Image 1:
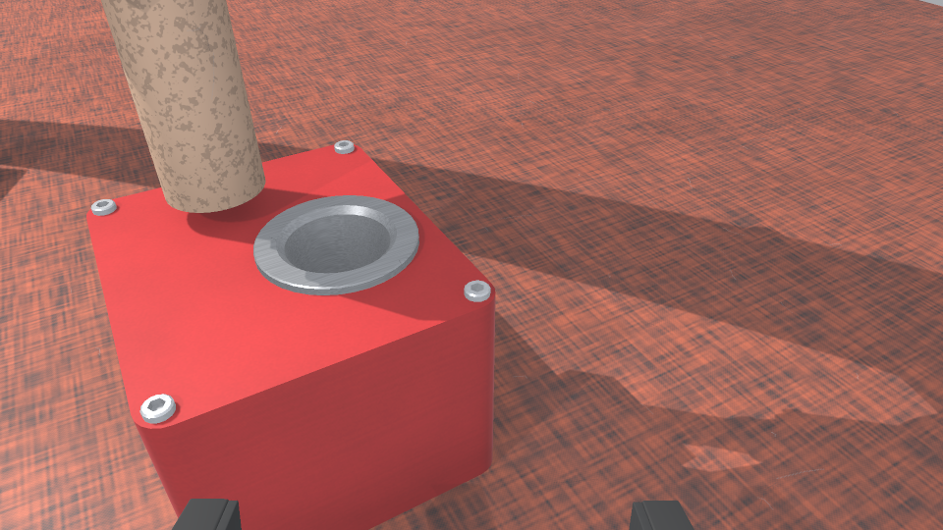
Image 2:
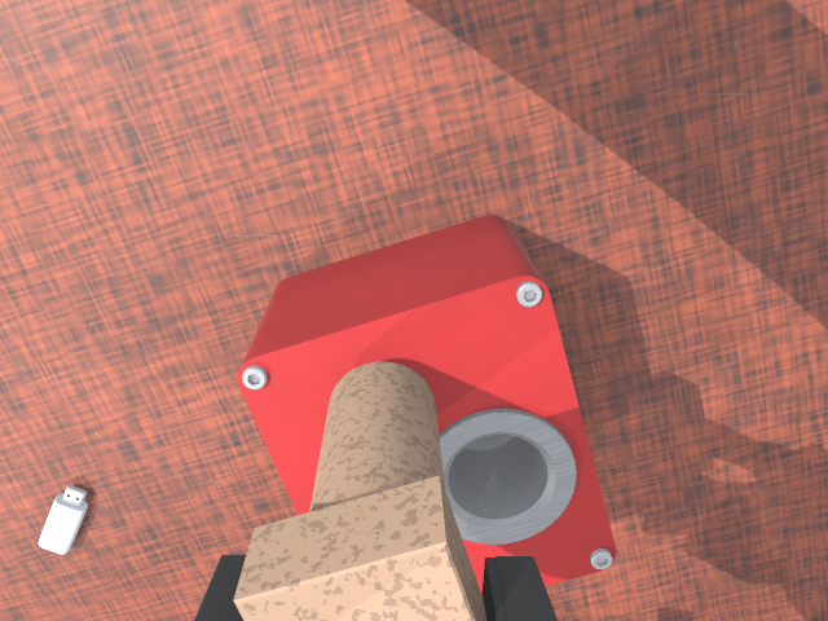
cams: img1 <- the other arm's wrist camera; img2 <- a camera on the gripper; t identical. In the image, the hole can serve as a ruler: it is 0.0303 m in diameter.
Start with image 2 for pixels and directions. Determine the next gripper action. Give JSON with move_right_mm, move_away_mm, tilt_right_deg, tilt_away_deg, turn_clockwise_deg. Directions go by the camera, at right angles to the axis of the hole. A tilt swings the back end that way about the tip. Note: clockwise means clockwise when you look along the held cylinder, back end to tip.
{"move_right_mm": 30.7, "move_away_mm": 31.9, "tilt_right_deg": 0, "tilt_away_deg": 1, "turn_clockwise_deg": 0}
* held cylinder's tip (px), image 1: [216, 187]
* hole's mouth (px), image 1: [337, 236]
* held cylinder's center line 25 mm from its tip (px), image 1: [195, 110]
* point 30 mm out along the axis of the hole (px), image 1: [322, 142]
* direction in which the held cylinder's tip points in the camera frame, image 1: [0.02, 0.81, 0.59]
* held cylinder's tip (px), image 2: [382, 410]
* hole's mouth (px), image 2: [499, 481]
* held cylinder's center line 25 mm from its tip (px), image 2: [380, 459]
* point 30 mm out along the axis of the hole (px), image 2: [515, 549]
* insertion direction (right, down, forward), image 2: [-0.03, -0.36, 0.93]
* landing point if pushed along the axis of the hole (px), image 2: [382, 401]
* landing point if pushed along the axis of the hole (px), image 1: [219, 201]

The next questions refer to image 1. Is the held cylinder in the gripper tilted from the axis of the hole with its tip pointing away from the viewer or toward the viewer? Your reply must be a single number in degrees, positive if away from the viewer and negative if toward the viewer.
-1

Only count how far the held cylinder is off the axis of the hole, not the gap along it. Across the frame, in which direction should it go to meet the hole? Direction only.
right

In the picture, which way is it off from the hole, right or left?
left

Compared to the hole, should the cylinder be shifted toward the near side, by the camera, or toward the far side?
Toward the near side, 31.6 mm.

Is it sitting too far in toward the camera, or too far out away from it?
Too far out away from it
